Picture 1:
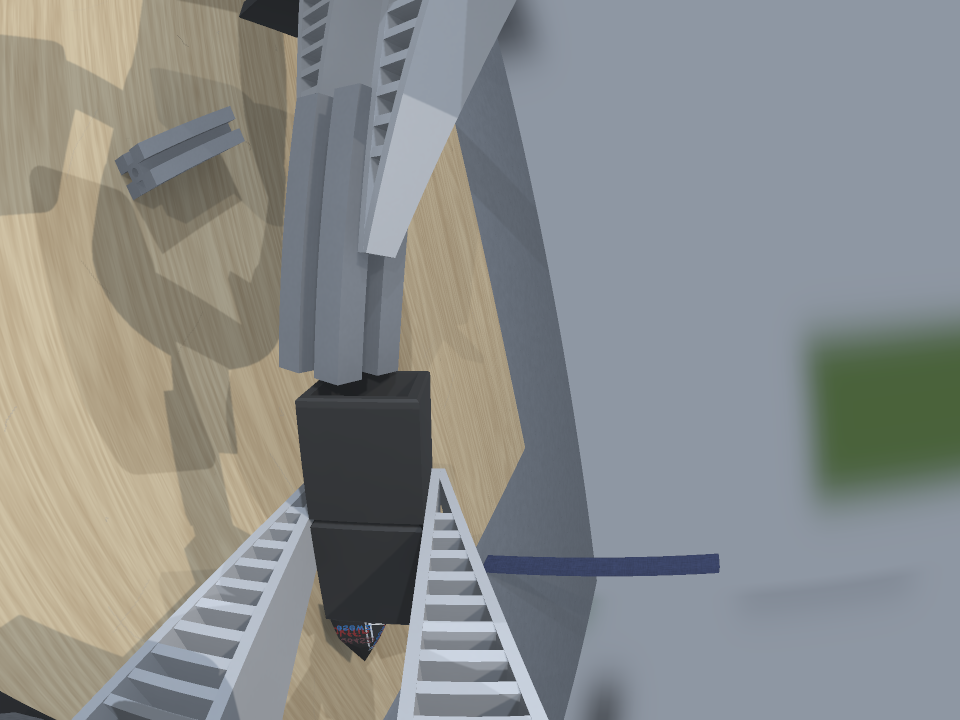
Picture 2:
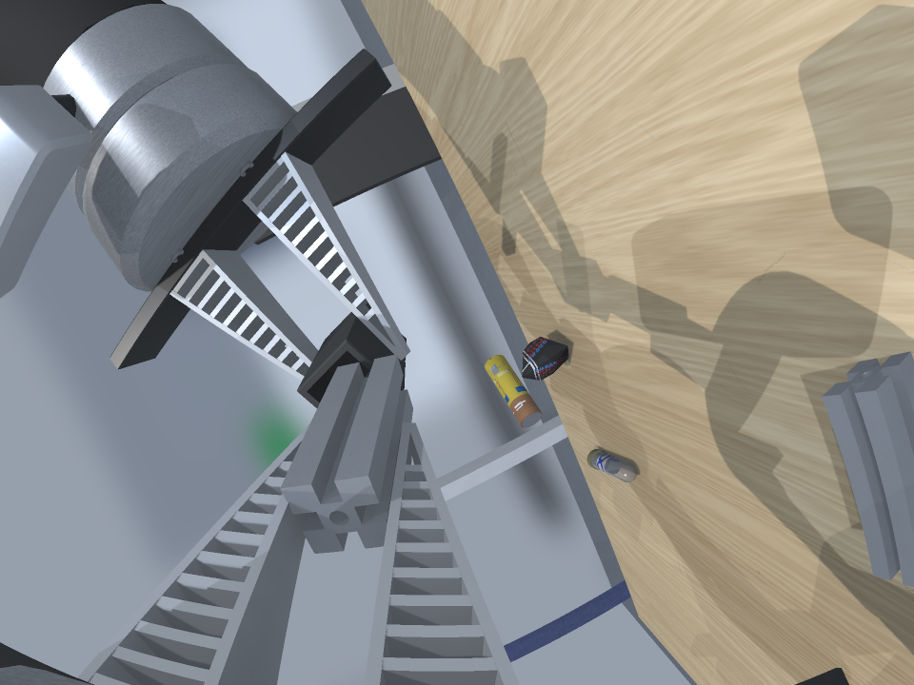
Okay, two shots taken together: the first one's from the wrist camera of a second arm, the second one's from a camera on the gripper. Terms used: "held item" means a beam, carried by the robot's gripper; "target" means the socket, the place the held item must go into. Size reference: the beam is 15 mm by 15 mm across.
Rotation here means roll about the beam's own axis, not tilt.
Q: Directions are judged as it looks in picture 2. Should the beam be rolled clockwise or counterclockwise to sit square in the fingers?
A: Clockwise
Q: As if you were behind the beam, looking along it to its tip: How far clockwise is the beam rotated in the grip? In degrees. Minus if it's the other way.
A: -12
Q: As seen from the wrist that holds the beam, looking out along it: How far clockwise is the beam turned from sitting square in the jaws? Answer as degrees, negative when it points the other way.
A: -12
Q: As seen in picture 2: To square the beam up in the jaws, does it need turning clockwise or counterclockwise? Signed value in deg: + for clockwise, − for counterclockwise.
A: +12
